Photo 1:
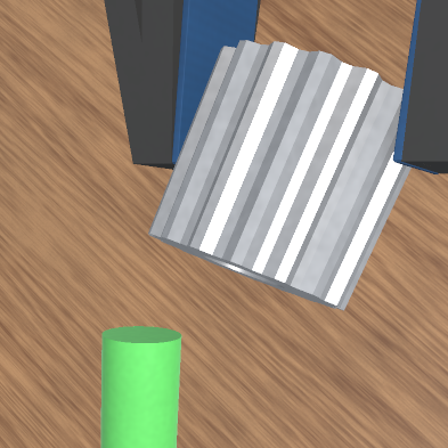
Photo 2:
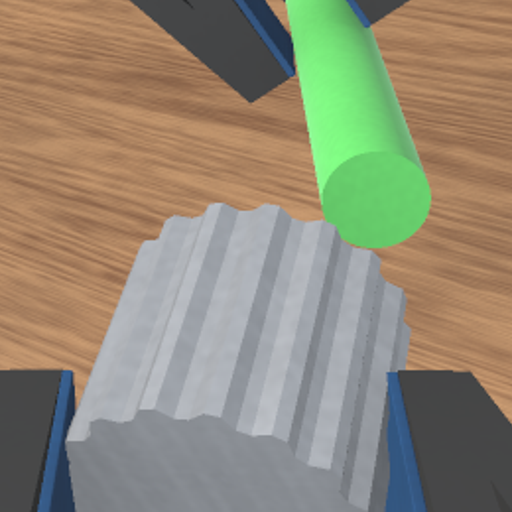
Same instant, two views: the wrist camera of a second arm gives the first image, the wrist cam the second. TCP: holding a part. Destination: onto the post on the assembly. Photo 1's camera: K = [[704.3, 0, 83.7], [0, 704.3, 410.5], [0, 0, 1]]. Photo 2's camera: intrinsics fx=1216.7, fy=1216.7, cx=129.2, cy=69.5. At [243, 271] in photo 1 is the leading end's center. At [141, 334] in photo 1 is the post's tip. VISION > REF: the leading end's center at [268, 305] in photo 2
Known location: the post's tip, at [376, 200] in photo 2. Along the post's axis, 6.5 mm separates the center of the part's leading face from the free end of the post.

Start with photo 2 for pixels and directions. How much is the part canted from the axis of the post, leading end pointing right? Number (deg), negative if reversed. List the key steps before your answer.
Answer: Leading end at [268, 305]
10 mm back along its center line: [238, 418]
If it were straight, that would be at [274, 388]
The difference has a component of 42.2 px left
At about 15.3 px/mm, that's 42.2 / 15.3 = 2.8 mm
Its tail end leans asin(2.8 / 10) = 16° that way, so its leading end points right
Answer: +16
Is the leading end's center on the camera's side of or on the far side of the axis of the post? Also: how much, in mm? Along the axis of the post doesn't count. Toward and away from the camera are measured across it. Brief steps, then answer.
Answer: Photo 2: leading end at [268, 305], post at [376, 200]
Photo 1: leading end at [243, 271], post at [141, 334]
Let g be the gap along the axis, d the offset away from photo 2's camera, and s the offset to the right in photo 2
s ≈ -9.0 mm
In photo 2 it looks 5.5 mm out along the axis: 0.47 g + 0.88 d + 0.09 s = 5.5
In photo 1 it looks 6.3 mm out along the axis: 0.98 g + 0.2 d + 0.09 s = 6.3
Solving: g = 6.5 mm, d = 3.7 mm
Answer: 3.7 mm to the far side
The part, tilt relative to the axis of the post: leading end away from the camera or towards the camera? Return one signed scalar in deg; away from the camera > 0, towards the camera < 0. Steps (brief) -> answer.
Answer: Leading end at [268, 305]
10 mm back along its center line: [238, 418]
If it were straight, that would be at [274, 388]
The difference has a component of 31.5 px away from the camera
At about 12.93 px/mm, that's 31.5 / 12.93 = 2.4 mm
Its tail end leans asin(2.4 / 10) = 14° that way, so its leading end points towards the camera
Answer: -14
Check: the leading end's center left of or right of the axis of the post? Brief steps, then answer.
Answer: Leading end at [268, 305], post at [376, 200]
Gap along the axis ≈ 6.5 mm
Pushed straight on, it lands at [264, 260]
Its miss has a component of 119.7 px left
Scale that way ≈ 13.24 px/mm
Offset = 119.7 / 13.24 = 9.0 mm
Answer: Left
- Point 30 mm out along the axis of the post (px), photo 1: [150, 1]
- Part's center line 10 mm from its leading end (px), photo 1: [286, 171]
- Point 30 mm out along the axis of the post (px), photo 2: [446, 462]
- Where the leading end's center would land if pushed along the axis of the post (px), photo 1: [238, 336]
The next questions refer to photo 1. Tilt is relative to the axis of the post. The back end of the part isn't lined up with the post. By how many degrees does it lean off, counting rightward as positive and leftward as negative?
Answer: +20°
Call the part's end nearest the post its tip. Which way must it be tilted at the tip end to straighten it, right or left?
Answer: right
